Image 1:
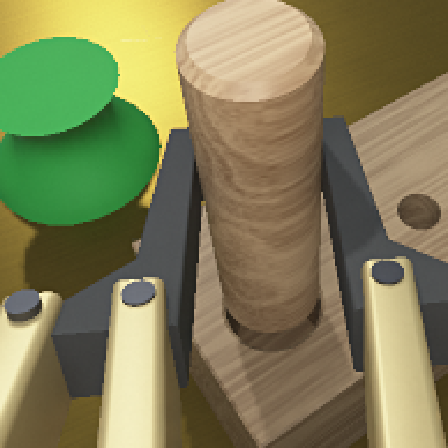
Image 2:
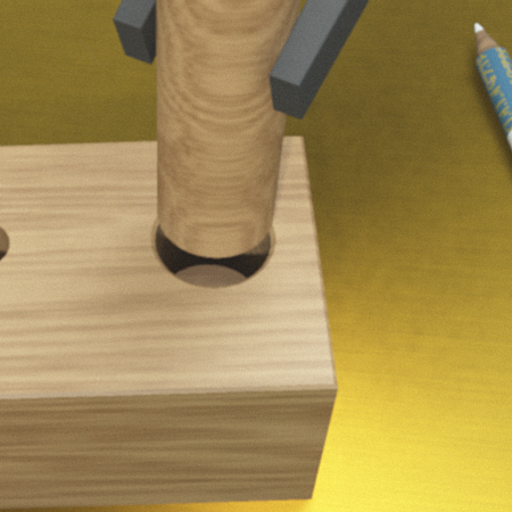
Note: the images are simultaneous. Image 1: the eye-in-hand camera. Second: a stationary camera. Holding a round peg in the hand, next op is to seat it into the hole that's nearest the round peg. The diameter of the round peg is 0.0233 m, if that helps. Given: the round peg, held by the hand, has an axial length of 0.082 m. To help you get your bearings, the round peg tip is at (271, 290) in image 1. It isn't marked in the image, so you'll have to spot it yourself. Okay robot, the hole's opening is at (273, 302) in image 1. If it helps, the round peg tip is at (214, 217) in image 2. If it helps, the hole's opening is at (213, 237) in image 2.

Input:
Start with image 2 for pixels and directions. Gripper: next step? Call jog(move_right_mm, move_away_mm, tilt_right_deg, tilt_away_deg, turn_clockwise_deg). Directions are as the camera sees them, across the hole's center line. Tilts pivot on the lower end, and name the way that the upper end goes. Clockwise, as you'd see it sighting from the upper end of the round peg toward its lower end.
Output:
jog(-0.1, 0.0, 0, -1, 0)
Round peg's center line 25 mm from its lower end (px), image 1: (266, 235)
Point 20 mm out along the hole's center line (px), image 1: (269, 261)
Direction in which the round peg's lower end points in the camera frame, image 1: [0.00, 0.64, 0.77]
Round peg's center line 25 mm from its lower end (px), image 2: (220, 131)
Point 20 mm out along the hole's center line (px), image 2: (216, 173)
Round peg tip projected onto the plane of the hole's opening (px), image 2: (213, 237)
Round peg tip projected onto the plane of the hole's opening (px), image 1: (272, 303)
